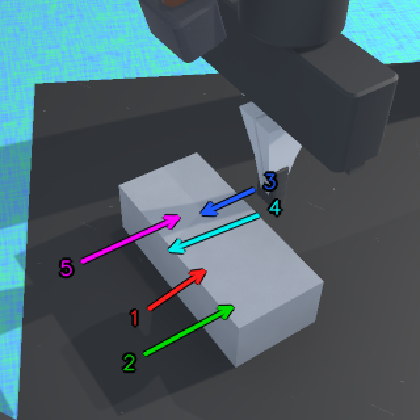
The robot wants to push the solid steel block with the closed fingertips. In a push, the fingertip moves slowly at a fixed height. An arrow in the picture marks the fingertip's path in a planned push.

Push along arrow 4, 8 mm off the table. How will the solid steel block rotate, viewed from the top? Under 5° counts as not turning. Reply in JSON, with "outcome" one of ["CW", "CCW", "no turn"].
{"outcome": "CCW"}
